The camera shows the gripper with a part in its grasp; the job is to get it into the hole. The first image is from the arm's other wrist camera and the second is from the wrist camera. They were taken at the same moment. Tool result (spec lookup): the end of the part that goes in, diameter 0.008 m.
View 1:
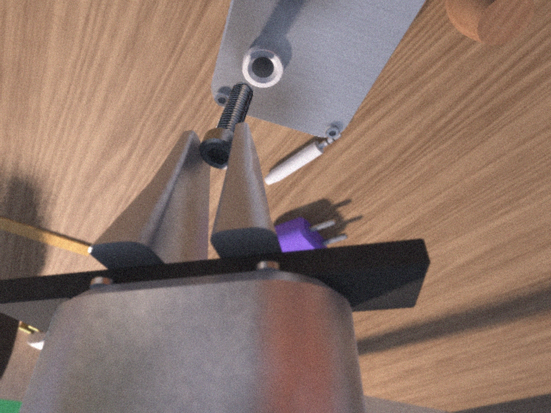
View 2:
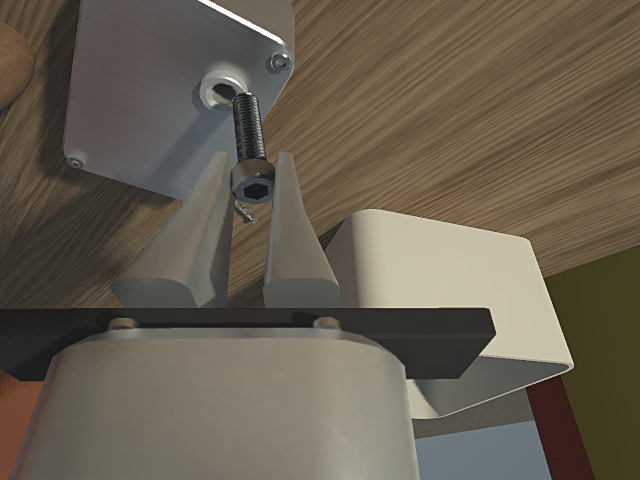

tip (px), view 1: (243, 91)
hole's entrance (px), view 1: (262, 69)
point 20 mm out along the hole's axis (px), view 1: (260, 102)
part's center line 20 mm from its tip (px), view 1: (229, 125)
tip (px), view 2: (245, 102)
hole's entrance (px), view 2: (223, 97)
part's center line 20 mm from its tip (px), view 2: (251, 150)
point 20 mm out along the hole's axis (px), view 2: (217, 142)
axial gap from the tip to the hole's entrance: 6.5 mm
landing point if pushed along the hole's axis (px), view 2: (246, 88)
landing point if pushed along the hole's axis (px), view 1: (244, 81)
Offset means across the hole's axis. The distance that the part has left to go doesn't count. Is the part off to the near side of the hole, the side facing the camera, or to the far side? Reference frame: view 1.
far
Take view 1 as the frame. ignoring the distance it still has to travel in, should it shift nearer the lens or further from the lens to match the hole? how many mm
nearer the lens, 5.6 mm
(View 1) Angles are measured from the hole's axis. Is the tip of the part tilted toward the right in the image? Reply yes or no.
yes
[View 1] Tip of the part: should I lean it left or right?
Left.
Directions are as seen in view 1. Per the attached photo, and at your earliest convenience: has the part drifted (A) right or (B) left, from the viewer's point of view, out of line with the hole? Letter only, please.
B
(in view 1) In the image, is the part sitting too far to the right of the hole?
No
